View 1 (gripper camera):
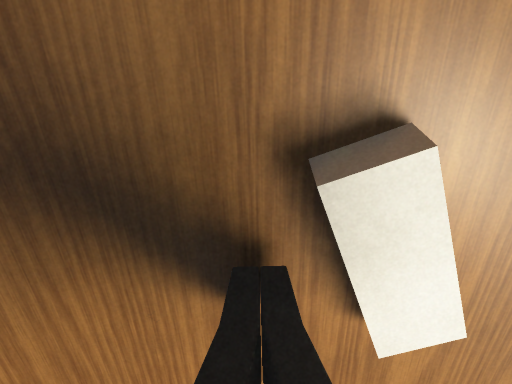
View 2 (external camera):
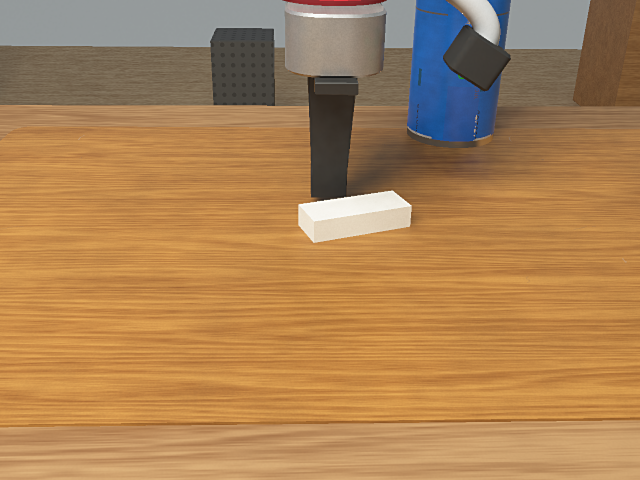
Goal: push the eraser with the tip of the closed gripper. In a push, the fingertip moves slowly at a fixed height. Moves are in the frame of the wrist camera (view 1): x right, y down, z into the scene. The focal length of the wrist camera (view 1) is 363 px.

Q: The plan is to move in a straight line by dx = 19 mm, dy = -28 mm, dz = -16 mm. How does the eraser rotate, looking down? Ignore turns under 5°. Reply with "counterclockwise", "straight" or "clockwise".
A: clockwise
